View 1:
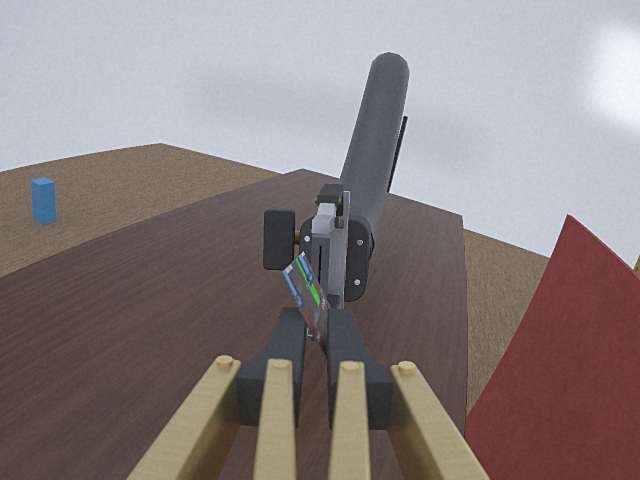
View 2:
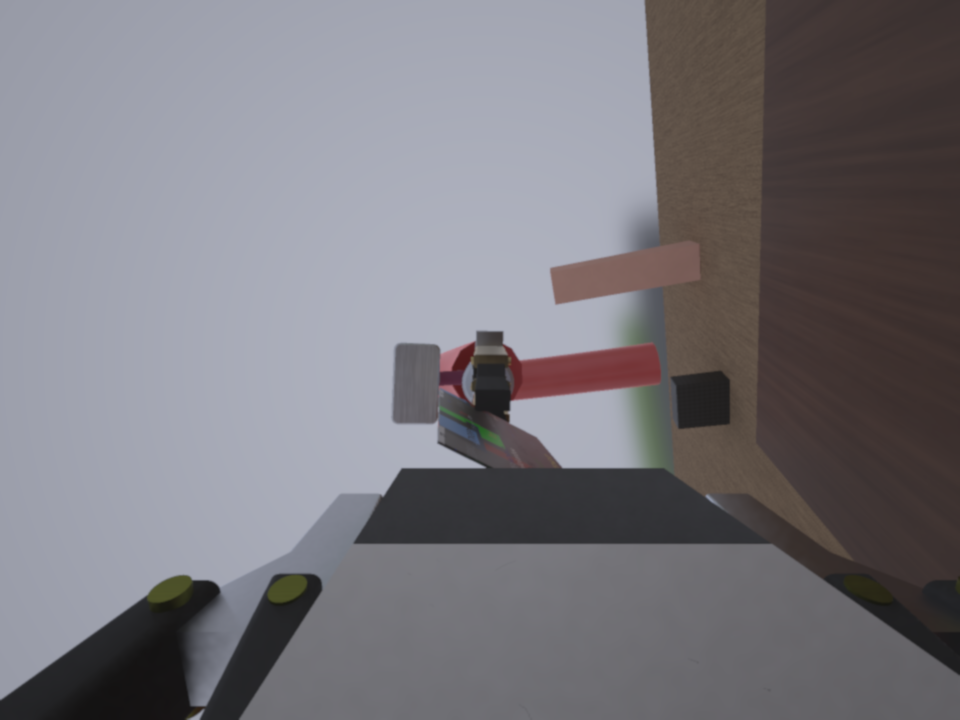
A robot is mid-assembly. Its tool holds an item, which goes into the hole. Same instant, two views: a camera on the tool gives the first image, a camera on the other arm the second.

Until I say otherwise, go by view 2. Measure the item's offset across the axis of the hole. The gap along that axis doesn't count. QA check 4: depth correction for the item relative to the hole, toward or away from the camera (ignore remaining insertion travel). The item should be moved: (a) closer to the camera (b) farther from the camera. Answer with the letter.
a

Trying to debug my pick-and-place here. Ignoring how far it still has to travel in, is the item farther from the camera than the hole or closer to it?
Farther

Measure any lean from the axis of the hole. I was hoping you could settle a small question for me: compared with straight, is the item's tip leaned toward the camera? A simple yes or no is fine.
No

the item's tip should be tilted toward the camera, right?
yes

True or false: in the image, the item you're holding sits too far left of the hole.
True

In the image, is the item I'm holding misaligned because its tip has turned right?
Yes
